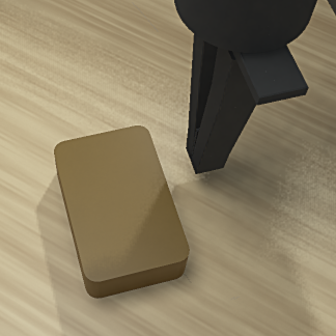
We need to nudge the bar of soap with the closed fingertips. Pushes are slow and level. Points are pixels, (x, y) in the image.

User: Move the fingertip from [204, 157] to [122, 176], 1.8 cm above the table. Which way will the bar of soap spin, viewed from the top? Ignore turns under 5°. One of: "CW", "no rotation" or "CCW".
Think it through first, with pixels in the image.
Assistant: In the image, it goes mostly left.
The center of mass is at [118, 208].
The push's line passes above the center of mass.
Pushing left, above the center of mass, turns it counterclockwise.
Answer: CCW
